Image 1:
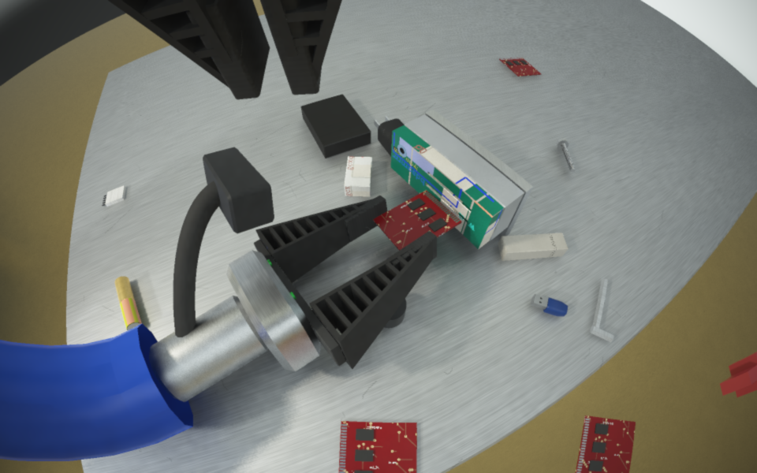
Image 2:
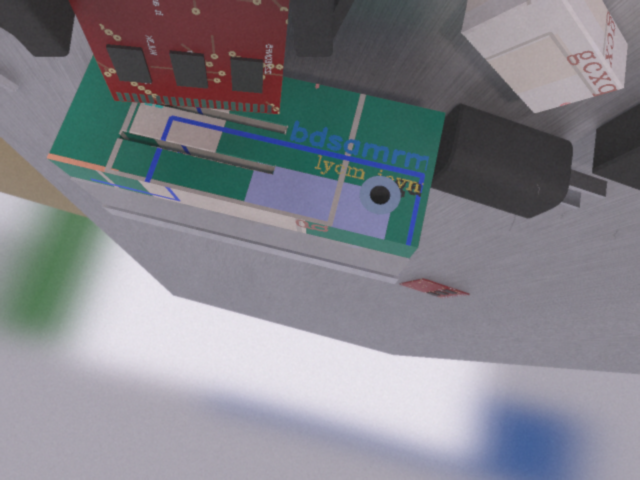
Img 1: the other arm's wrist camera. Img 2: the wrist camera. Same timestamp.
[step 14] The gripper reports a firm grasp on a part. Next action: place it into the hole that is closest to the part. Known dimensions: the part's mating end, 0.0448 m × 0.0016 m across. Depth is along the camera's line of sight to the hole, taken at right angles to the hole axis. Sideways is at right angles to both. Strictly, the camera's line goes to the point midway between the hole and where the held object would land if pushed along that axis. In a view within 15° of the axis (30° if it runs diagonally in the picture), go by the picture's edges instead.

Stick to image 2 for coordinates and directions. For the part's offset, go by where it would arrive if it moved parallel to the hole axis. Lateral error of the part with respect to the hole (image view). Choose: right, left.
Left
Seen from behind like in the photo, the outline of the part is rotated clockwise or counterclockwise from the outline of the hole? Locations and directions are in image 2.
counterclockwise
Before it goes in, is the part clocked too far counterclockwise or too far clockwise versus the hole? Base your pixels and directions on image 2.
counterclockwise
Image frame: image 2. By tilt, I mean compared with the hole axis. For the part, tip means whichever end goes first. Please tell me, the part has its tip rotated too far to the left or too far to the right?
Too far to the left.
